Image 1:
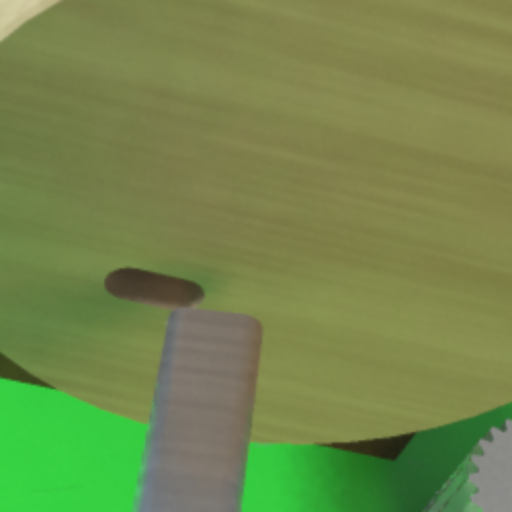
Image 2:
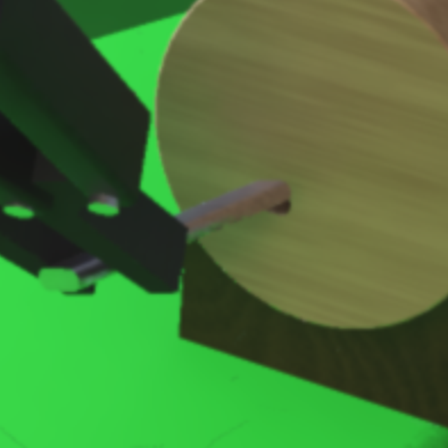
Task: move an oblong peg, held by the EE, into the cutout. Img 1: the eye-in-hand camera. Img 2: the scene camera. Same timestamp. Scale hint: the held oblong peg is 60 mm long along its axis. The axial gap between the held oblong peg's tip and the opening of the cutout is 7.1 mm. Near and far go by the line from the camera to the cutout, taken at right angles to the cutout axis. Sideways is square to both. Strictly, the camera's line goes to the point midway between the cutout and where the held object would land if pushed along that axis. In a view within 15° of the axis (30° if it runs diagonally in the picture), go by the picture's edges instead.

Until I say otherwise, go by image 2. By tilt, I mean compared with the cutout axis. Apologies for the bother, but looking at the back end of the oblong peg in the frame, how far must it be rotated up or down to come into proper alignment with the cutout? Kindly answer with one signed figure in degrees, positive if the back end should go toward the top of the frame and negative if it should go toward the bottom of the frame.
-9°
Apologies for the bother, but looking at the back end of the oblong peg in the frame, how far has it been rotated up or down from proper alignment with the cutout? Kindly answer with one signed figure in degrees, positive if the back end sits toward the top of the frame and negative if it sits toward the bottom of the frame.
+9°
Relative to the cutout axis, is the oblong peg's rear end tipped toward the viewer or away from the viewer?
away
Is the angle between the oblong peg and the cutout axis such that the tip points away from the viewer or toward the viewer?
toward
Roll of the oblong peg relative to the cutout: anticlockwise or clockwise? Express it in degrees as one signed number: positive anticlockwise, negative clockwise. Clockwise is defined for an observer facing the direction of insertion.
18
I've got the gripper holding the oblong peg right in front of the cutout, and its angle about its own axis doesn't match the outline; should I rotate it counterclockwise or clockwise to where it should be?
Rotate it 18° clockwise.
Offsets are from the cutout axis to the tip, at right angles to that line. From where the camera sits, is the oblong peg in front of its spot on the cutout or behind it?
in front
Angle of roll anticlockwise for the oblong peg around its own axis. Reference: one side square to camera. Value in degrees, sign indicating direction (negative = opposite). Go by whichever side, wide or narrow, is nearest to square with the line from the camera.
-19
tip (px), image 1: (215, 325)
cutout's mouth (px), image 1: (154, 289)
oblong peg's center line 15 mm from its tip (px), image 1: (194, 461)
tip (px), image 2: (271, 190)
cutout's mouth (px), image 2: (267, 199)
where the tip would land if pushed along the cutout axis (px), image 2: (289, 177)
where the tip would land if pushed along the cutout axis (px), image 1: (215, 262)
